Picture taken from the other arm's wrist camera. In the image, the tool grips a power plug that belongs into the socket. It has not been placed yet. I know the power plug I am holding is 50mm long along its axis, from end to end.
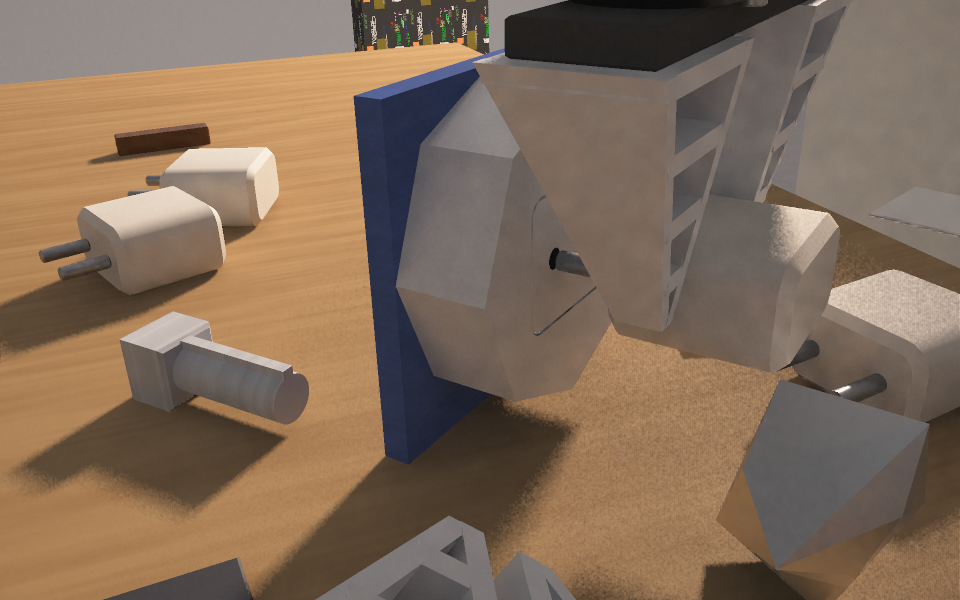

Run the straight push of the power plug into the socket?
Yes. It's lined up and straight, so guide it straight in.

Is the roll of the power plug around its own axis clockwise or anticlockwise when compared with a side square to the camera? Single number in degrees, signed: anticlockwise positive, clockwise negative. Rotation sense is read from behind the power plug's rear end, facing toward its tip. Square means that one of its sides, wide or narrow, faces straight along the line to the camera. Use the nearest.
24
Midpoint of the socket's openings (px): [575, 243]
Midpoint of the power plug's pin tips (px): [579, 245]
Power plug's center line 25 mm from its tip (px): [687, 267]
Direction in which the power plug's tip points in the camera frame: [-0.84, -0.21, 0.50]
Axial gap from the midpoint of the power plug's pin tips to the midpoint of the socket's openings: 1.0 mm
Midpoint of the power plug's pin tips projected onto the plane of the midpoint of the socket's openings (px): [574, 244]
